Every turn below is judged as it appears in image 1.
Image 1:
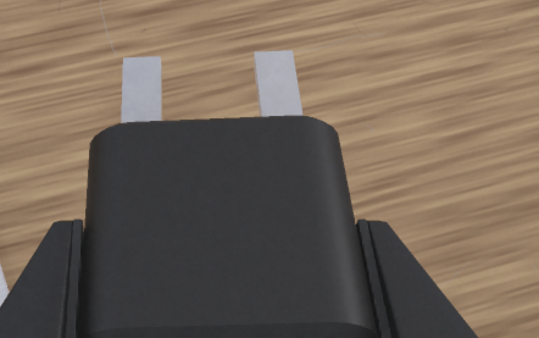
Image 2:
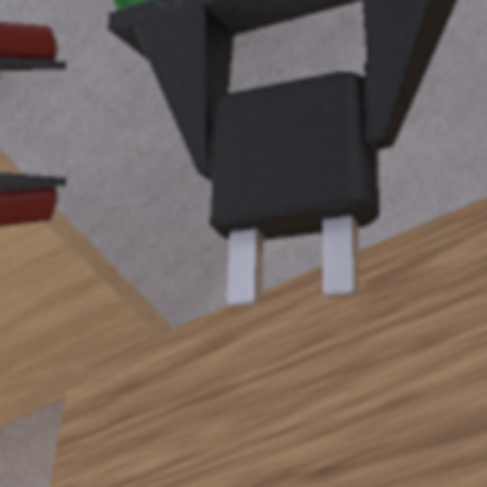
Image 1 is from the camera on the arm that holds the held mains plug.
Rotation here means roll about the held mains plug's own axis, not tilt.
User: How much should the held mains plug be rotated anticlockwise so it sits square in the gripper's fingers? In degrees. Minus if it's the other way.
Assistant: -4
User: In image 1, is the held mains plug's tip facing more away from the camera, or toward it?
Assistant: Away
